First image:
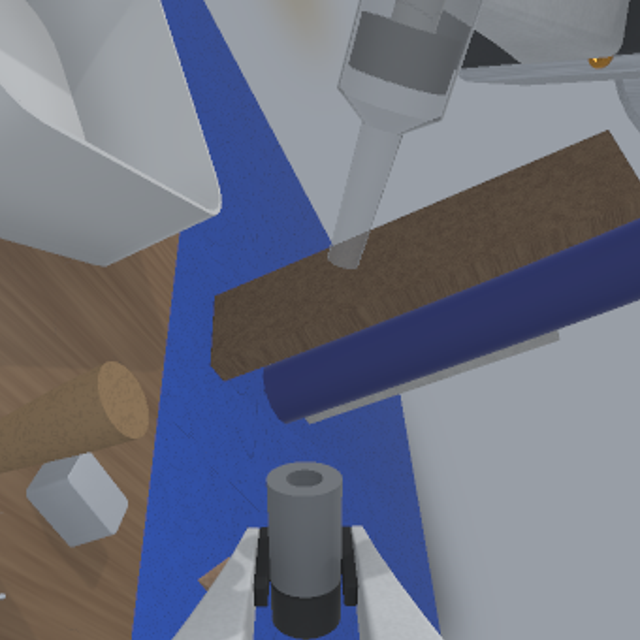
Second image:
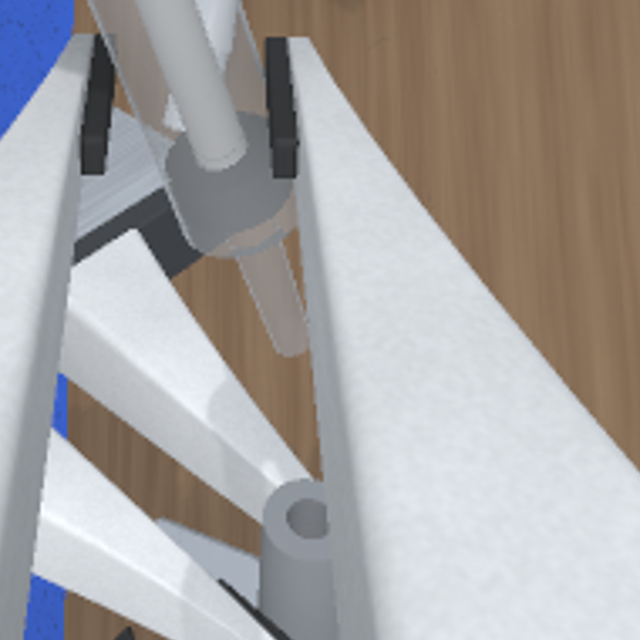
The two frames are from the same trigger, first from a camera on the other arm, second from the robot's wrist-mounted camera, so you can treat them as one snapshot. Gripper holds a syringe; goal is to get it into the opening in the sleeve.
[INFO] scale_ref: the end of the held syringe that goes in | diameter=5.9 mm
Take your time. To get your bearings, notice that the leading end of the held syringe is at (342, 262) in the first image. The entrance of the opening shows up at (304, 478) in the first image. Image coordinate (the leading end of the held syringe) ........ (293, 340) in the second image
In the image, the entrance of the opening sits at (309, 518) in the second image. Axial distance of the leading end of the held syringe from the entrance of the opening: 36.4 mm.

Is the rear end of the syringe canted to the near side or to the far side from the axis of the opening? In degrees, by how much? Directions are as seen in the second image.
7° to the near side
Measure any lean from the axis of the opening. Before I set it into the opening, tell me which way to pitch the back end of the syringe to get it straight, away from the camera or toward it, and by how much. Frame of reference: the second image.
Away from the camera by 7°
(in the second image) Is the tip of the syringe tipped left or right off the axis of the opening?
Right
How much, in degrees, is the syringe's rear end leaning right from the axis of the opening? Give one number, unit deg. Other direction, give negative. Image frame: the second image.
-17
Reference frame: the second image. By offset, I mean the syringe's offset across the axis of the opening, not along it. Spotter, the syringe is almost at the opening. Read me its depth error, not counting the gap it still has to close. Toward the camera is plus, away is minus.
+4.8 mm
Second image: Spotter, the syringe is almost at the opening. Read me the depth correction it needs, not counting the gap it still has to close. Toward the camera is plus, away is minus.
-4.8 mm
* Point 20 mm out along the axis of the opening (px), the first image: (303, 367)
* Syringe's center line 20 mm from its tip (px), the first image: (384, 121)
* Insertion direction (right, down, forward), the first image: [0.01, 0.91, 0.42]
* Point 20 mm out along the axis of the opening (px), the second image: (318, 411)
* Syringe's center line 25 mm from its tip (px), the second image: (237, 191)
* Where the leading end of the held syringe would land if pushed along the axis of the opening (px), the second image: (280, 546)
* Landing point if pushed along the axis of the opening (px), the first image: (339, 478)
